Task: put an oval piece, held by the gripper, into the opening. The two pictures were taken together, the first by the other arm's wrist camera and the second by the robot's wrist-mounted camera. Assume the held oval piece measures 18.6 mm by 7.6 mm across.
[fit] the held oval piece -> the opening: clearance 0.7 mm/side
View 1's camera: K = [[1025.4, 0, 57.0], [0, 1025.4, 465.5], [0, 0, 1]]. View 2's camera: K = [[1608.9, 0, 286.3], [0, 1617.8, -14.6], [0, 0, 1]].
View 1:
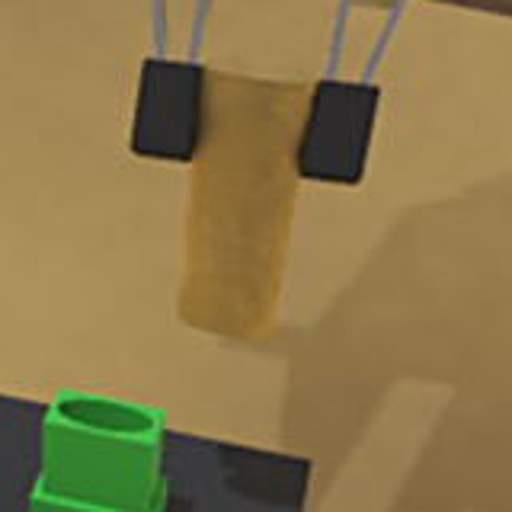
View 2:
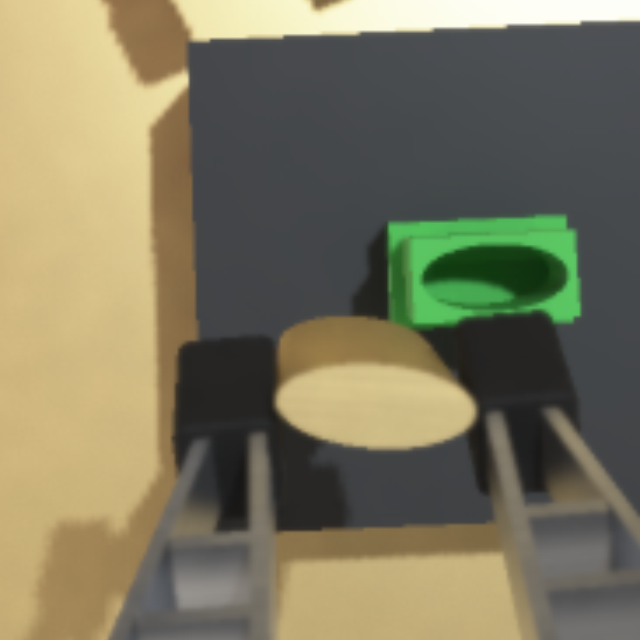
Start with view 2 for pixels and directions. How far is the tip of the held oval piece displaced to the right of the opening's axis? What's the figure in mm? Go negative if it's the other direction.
-19.5
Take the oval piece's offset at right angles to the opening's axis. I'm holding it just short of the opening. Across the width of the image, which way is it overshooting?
To the left.
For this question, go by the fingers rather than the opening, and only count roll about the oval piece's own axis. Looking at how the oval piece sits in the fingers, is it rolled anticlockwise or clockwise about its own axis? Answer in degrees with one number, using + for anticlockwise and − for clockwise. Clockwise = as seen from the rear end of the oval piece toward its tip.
-8.7
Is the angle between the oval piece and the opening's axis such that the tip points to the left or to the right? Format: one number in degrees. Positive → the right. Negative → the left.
-1.2
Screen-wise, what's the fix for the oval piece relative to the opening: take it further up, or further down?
Take it further up on the screen.
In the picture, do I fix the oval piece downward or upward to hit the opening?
Fix it upward in the picture.
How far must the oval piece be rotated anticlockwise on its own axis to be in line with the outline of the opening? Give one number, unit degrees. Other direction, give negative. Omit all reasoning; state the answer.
6.2
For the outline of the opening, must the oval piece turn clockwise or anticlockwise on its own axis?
Anticlockwise
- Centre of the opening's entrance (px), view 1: x=105, y=415
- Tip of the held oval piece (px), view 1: x=222, y=324
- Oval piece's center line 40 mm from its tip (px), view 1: x=252, y=115
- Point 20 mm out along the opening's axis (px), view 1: x=111, y=333
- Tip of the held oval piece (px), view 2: x=355, y=347
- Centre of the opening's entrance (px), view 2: x=494, y=277
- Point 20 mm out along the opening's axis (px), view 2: x=512, y=283
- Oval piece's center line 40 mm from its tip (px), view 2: x=371, y=395
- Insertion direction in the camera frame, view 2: [0.02, 0.14, 0.99]
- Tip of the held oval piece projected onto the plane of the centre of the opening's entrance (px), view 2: x=351, y=335
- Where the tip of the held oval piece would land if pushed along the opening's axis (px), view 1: x=208, y=415
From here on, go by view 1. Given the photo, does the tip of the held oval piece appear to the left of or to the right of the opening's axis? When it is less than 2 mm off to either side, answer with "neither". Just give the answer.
Right
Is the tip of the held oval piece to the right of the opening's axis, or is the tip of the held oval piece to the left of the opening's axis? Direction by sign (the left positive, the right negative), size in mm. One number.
-20.7
